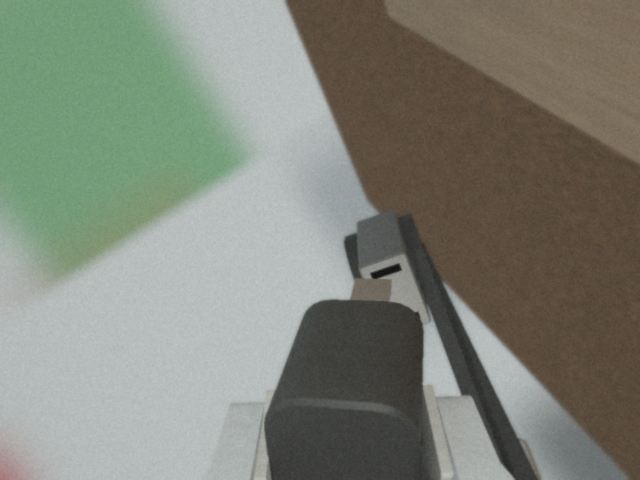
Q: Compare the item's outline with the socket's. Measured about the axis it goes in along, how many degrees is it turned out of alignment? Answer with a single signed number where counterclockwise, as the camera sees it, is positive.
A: -19 degrees

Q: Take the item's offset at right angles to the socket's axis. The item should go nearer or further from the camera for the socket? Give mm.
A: Further, 10.1 mm.

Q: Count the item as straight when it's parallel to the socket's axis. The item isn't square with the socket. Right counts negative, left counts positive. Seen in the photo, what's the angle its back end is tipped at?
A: 8°

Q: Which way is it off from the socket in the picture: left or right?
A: Left

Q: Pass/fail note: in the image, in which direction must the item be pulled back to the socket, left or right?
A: Right
